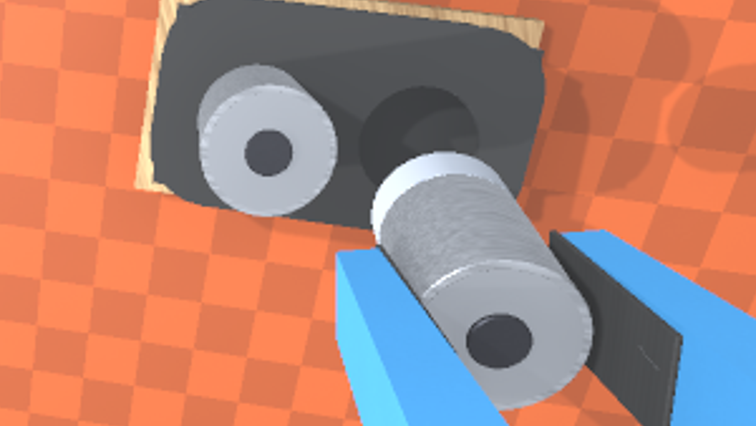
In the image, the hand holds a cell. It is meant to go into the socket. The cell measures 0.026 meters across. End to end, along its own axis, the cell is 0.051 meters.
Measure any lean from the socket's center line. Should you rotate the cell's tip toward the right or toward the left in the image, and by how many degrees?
Toward the left, 4.4°
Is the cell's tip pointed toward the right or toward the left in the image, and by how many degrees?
Toward the right, 4.4°
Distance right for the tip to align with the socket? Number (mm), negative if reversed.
+1.6
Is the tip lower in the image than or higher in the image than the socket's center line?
lower
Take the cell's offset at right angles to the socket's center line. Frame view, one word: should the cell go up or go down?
up
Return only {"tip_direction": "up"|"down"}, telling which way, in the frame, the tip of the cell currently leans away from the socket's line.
{"tip_direction": "up"}
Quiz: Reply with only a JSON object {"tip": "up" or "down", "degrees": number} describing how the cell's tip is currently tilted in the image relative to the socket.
{"tip": "up", "degrees": 7.2}
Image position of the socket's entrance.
(418, 144)
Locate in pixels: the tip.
(439, 212)
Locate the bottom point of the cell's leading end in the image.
(430, 270)
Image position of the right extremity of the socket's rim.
(479, 145)
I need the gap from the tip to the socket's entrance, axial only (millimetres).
26.6 mm
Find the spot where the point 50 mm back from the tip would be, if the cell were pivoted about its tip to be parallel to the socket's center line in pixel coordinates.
(532, 302)
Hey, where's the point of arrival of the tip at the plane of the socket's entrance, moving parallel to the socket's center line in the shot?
(407, 182)
